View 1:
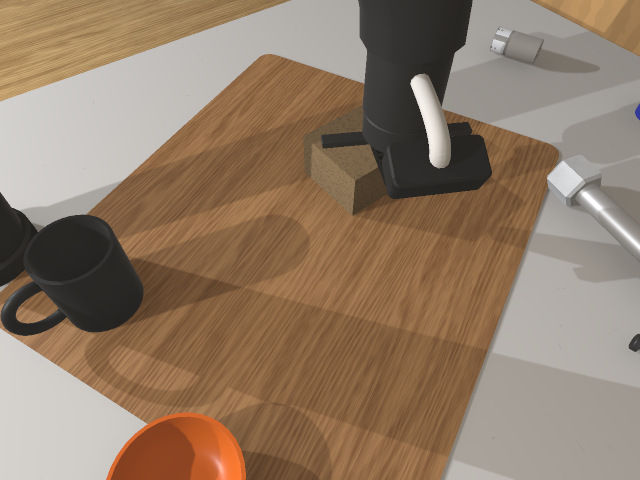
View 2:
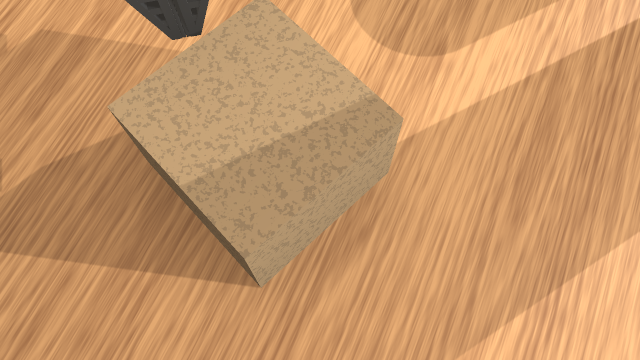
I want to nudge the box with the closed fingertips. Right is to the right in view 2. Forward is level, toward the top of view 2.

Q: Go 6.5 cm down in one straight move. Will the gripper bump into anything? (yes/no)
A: yes
